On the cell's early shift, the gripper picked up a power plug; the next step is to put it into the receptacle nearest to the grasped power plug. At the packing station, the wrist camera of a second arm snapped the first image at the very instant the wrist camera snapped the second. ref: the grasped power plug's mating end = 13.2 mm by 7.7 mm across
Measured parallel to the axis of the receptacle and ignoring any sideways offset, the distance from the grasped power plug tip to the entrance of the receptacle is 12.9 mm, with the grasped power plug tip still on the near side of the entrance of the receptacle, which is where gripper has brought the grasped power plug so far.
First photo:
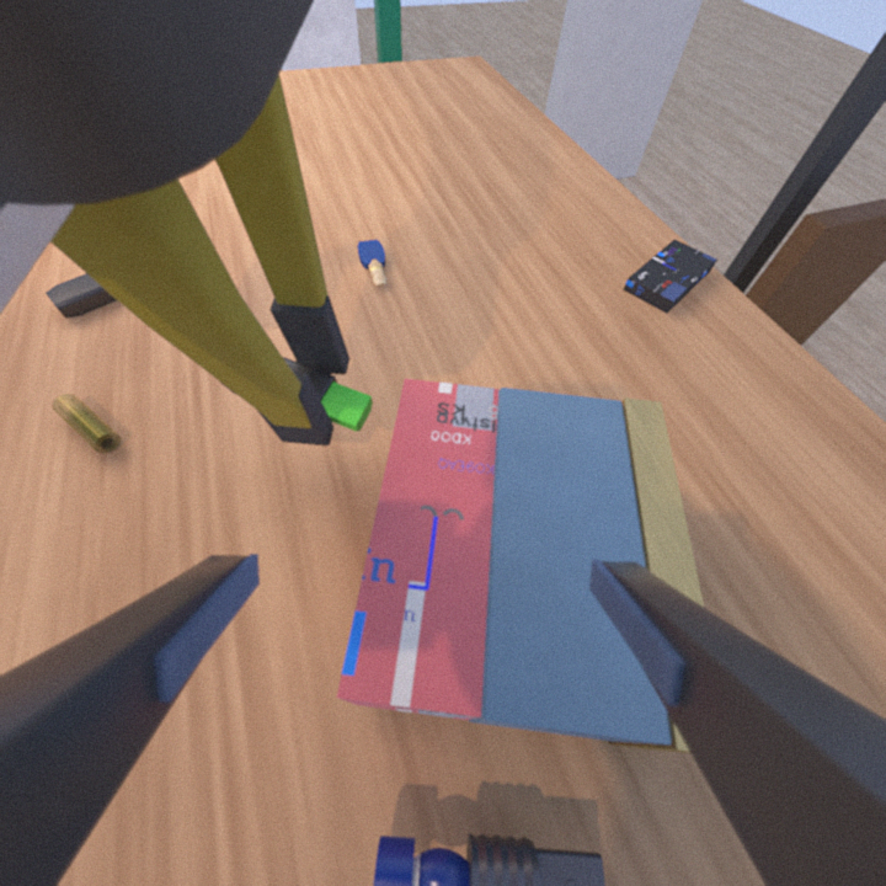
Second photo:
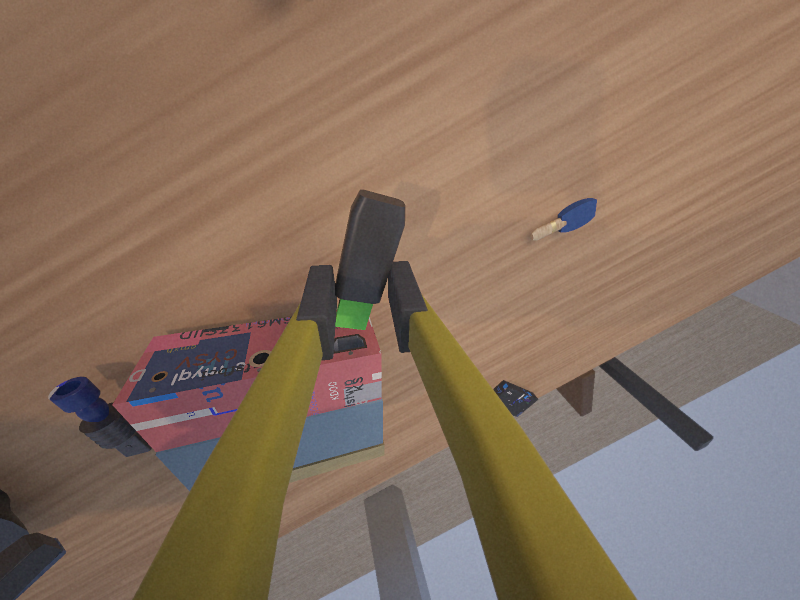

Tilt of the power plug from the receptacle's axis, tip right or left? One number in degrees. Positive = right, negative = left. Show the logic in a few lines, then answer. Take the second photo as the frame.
Tip at [349, 322]
50 mm back along its center line: [378, 215]
If it were straight, that would be at [339, 209]
The difference has a component of 37.6 px right
At about 2.94 px/mm, that's 37.6 / 2.94 = 12.8 mm
Its rear end leans asin(12.8 / 50) = 15° that way, so its tip points left
Answer: -15
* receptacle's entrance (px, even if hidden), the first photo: [399, 425]
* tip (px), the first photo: [364, 416]
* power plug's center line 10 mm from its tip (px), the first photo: [340, 406]
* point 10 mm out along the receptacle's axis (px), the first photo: [372, 421]
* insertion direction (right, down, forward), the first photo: [0.99, 0.12, -0.03]
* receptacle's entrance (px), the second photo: [348, 343]
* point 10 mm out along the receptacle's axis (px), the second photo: [346, 326]
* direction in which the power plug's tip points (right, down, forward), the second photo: [-0.29, 0.79, 0.54]
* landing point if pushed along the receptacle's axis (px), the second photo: [351, 344]
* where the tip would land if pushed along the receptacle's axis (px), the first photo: [400, 420]
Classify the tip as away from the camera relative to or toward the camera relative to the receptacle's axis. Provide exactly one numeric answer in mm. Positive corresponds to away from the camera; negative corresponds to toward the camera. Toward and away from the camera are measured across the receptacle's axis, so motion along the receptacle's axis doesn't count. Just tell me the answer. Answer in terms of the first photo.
-0.1
